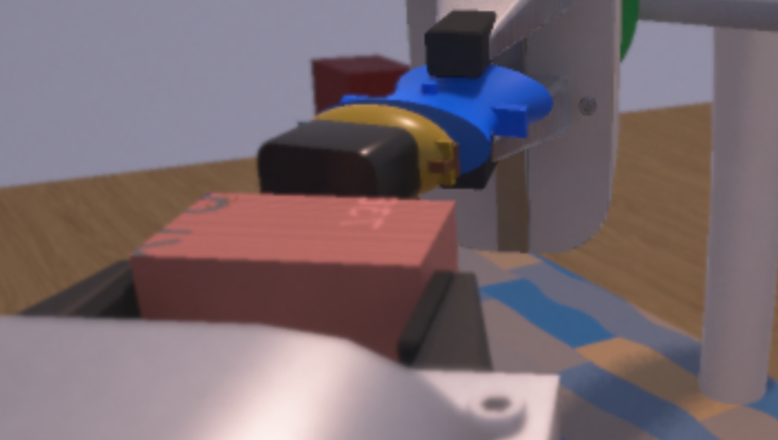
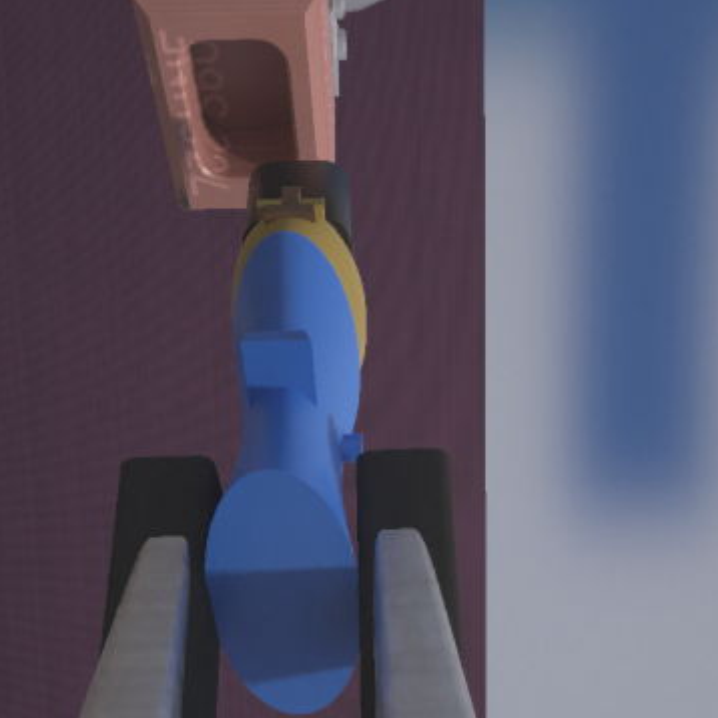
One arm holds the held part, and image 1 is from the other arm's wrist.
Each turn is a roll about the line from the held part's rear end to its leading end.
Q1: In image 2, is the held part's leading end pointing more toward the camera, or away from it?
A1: Away
